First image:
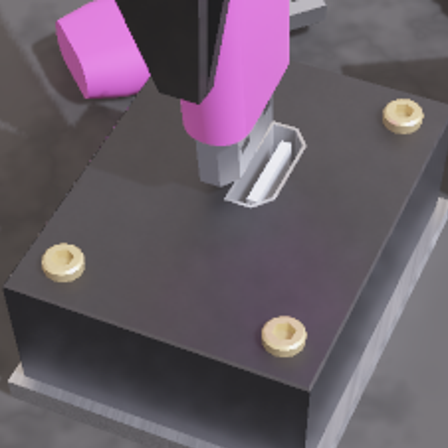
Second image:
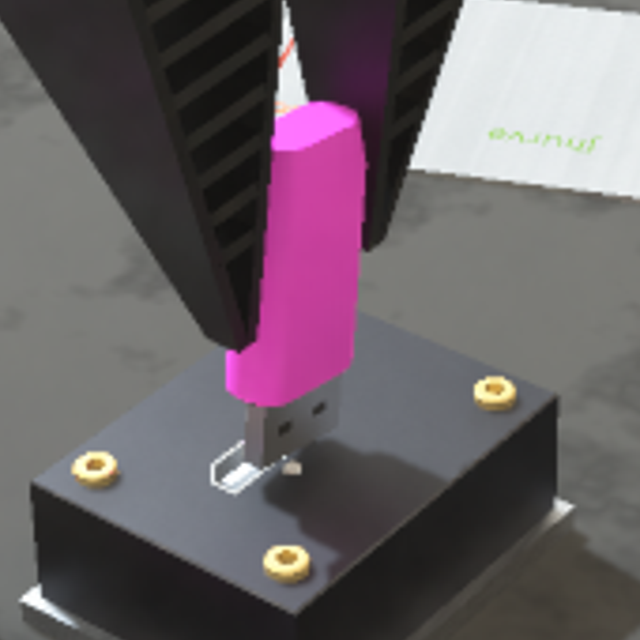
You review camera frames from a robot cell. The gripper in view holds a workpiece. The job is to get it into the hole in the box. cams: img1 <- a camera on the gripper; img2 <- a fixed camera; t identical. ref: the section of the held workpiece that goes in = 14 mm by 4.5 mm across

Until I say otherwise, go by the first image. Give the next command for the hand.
Swing the workpiece's back end 3° right and 7° farther from the camera, pivoting on its tip. Shift the workpiece 3.7 mm right and 0.7 mm closer to the camera. Then slide it straight in.
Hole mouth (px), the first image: (269, 166)
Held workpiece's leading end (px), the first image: (240, 145)
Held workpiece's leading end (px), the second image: (285, 443)
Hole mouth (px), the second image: (257, 453)
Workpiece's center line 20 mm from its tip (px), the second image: (294, 290)
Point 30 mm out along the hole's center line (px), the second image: (248, 238)
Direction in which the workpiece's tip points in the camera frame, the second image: [-0.05, 0.90, 0.44]
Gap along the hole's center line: 2.7 mm
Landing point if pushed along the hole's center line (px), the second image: (286, 461)
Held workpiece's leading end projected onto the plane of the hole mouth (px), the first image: (240, 162)

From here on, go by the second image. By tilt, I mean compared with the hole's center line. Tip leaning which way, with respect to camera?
Toward the camera.
